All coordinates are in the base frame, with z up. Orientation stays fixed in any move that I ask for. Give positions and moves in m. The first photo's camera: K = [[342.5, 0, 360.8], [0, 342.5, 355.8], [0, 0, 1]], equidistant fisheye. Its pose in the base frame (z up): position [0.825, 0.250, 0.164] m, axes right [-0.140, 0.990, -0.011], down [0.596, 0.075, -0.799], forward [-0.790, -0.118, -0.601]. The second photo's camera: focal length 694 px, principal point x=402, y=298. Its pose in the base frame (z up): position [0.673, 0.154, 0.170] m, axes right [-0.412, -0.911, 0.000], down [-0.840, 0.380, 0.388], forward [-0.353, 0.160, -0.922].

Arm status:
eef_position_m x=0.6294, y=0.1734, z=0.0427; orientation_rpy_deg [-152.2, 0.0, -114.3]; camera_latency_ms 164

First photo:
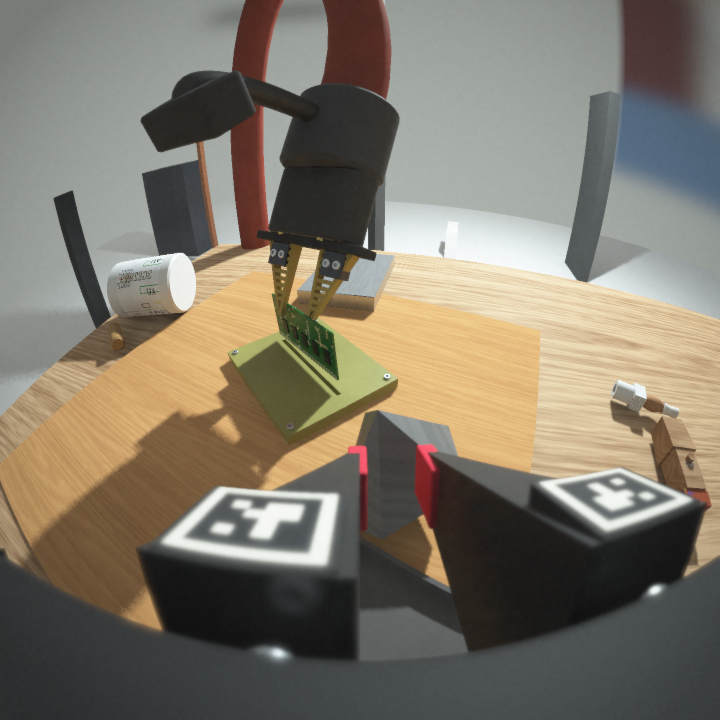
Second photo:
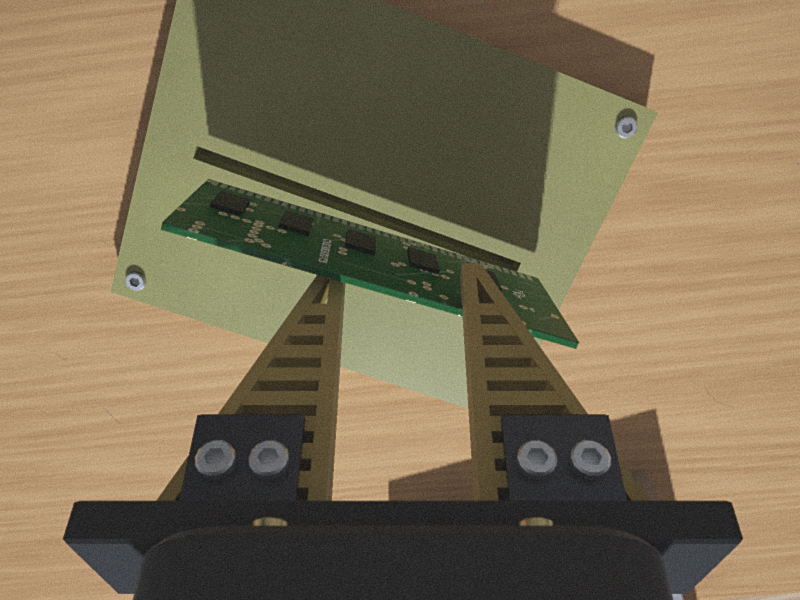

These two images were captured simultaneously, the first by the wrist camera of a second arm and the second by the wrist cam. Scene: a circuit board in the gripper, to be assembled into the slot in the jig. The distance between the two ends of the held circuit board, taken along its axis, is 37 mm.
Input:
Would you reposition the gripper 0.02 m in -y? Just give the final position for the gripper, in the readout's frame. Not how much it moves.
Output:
x=0.6294, y=0.1534, z=0.0427
